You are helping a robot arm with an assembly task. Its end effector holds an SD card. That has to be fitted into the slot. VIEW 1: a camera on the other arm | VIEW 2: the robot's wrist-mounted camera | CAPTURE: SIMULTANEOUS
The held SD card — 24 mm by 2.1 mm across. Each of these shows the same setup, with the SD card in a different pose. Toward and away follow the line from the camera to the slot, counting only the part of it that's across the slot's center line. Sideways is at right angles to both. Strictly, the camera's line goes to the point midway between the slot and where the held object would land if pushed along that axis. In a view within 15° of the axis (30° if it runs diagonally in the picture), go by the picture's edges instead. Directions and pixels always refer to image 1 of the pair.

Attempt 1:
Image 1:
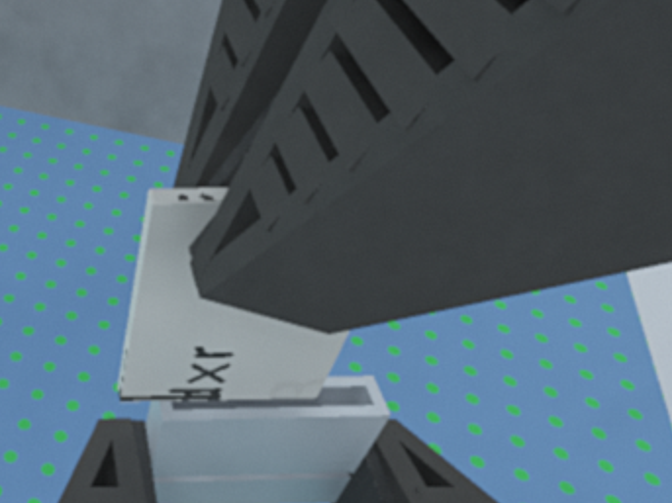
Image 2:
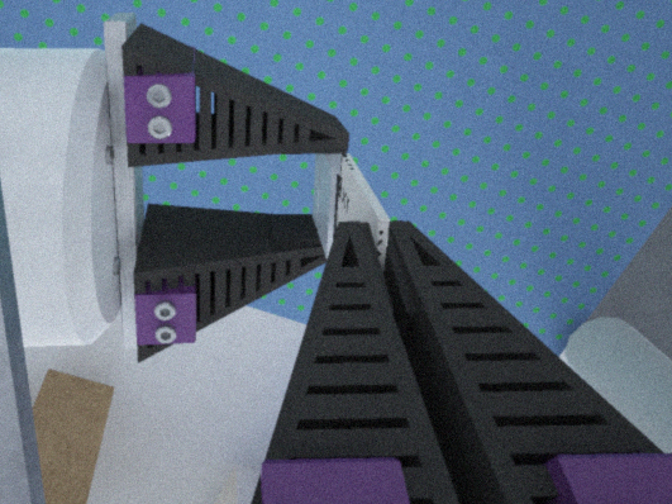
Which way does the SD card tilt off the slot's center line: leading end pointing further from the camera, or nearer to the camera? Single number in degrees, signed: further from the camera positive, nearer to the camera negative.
0.0
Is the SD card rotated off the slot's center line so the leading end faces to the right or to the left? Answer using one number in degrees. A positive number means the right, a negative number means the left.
0.0
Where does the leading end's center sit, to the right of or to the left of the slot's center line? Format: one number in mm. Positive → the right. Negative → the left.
-6.1
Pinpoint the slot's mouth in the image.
(270, 397)
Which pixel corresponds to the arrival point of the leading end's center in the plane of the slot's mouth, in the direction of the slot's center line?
(214, 398)

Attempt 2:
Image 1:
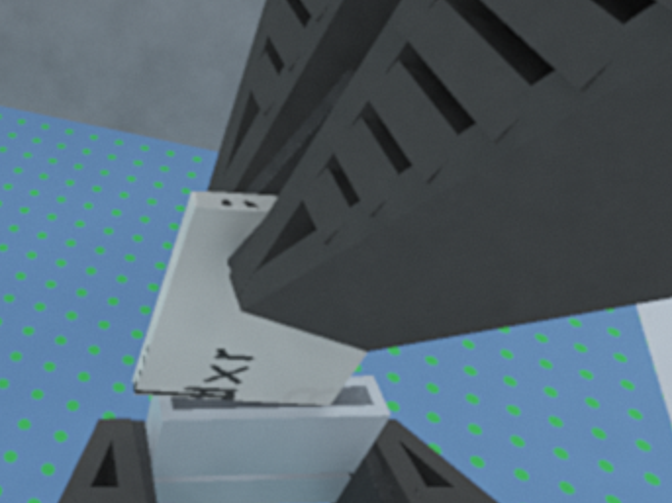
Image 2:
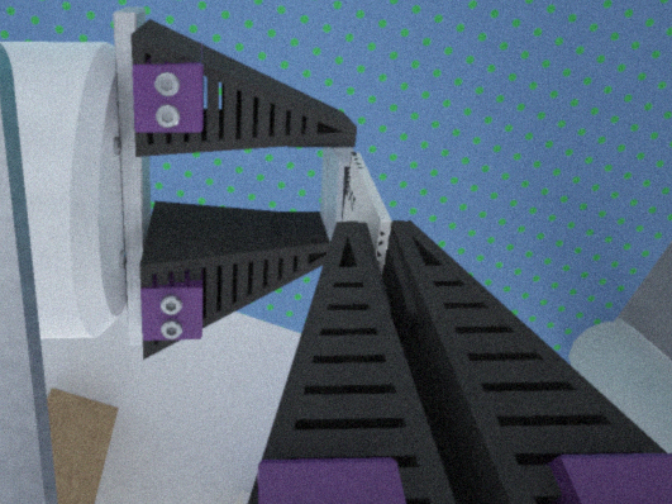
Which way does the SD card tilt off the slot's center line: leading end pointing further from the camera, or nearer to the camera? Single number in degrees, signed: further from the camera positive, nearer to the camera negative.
1.0
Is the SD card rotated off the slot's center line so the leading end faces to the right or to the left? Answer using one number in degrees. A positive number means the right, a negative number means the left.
-4.4
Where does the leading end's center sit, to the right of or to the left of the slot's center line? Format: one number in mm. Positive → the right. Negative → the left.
-4.5
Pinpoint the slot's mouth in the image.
(270, 397)
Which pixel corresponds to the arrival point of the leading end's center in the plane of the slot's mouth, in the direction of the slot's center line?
(228, 397)

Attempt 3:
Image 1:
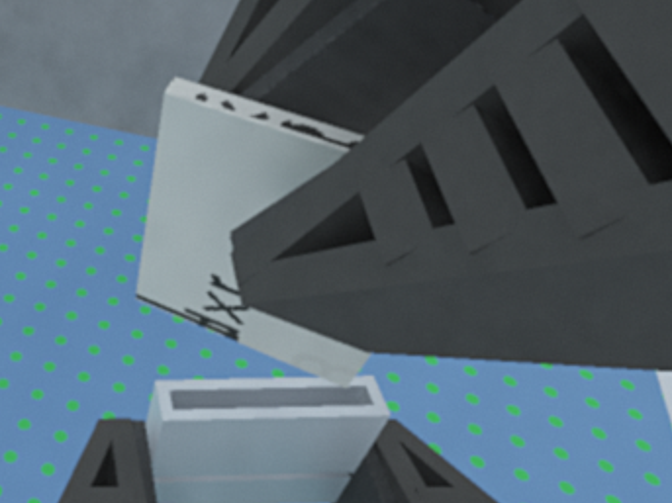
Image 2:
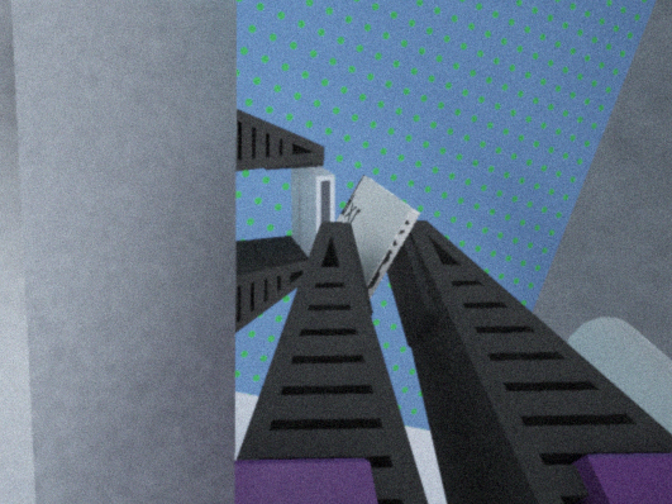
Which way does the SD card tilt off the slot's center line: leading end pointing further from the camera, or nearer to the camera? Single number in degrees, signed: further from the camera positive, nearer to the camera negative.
10.4
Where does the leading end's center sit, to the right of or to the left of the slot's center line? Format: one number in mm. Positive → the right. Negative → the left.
-5.7
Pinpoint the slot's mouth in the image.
(270, 397)
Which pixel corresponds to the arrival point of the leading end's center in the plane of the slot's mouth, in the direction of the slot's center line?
(217, 399)

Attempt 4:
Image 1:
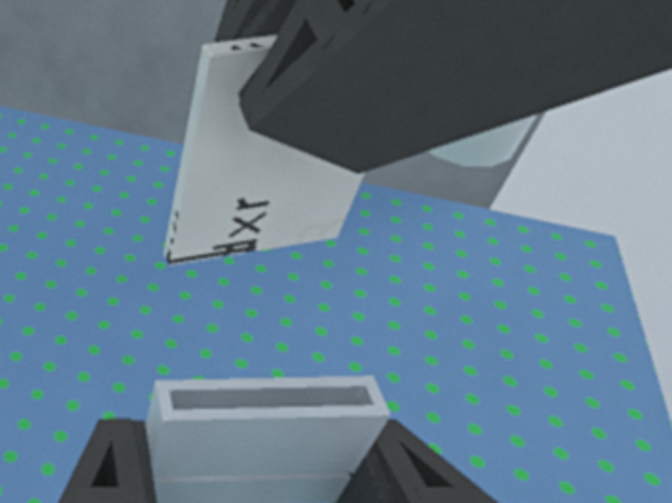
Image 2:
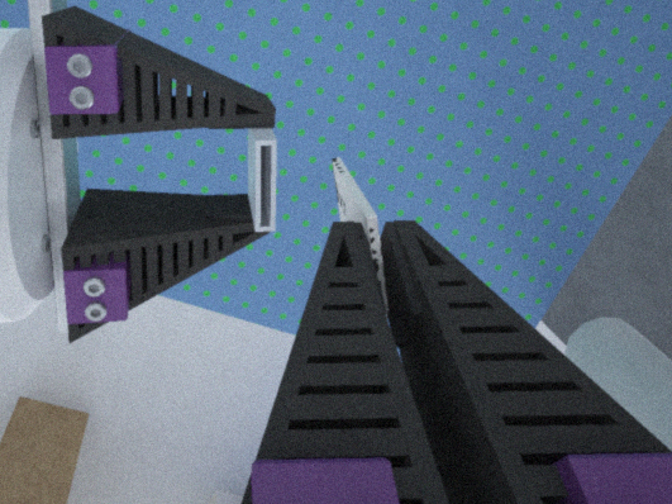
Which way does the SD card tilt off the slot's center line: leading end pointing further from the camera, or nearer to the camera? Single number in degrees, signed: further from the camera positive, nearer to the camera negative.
2.6
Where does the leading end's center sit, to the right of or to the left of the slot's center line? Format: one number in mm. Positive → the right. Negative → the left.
-8.4
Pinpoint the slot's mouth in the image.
(270, 397)
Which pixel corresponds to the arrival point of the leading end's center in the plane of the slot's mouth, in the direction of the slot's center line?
(239, 282)
